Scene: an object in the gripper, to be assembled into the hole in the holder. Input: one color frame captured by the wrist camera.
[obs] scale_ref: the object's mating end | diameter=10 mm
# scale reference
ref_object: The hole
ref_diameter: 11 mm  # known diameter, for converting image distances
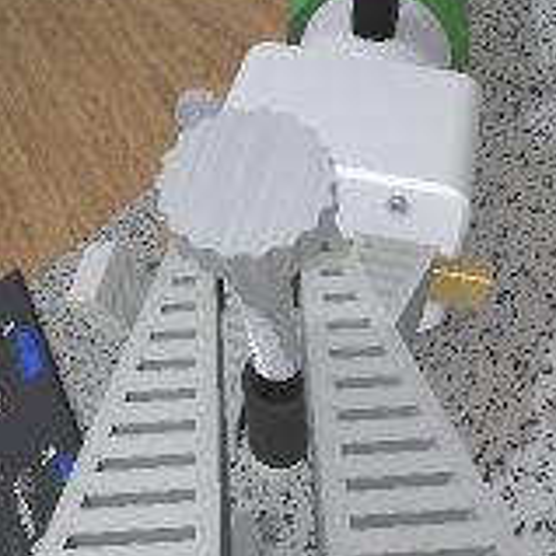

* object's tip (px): [278, 356]
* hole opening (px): [278, 378]
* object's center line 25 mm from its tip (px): [267, 295]
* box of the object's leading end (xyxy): [253, 333, 304, 380]
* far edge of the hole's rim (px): [277, 354]
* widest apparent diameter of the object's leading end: 51 px
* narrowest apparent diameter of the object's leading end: 47 px
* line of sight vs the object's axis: 24°
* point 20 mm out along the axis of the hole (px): [277, 336]
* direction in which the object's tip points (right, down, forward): [0.08, 0.51, 0.86]
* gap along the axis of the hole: 15.4 mm
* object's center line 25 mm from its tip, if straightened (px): [277, 294]
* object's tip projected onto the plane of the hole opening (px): [279, 387]

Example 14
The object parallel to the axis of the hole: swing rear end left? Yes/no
no

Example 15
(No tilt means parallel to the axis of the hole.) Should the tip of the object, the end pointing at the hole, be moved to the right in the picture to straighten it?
No

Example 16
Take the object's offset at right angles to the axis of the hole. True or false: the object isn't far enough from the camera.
True

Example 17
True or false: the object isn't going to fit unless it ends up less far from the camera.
False
